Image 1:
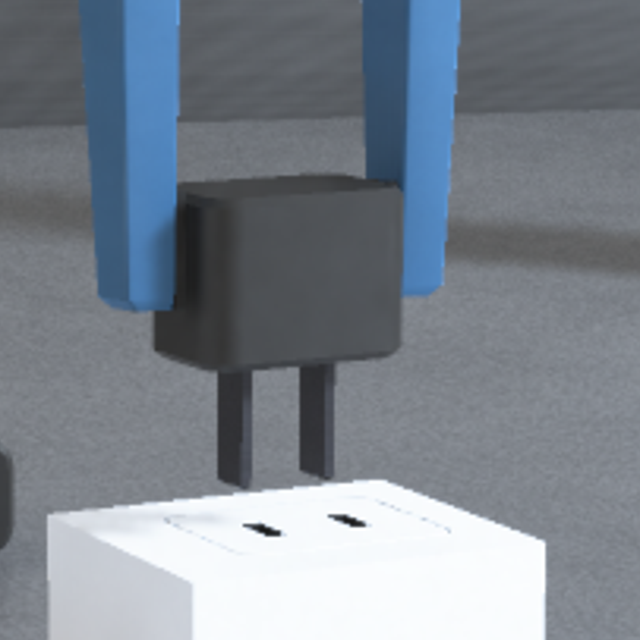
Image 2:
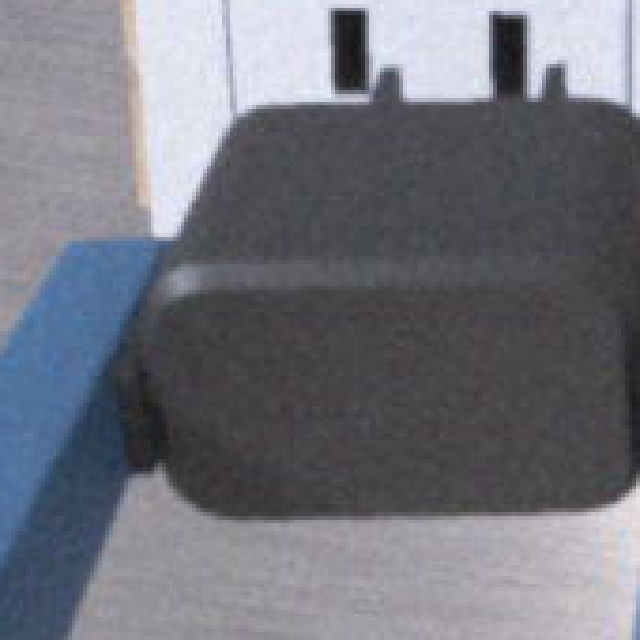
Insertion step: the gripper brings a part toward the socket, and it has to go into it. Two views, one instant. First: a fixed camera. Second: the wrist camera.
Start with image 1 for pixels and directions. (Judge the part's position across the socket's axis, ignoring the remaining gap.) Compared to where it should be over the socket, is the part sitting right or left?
left

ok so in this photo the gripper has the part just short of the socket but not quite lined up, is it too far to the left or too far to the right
too far to the left

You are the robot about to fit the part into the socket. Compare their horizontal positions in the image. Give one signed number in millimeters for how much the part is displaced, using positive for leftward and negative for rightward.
+4 mm

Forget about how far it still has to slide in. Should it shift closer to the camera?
No

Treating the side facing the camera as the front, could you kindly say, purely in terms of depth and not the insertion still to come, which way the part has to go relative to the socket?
Toward the back

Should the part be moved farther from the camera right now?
Yes
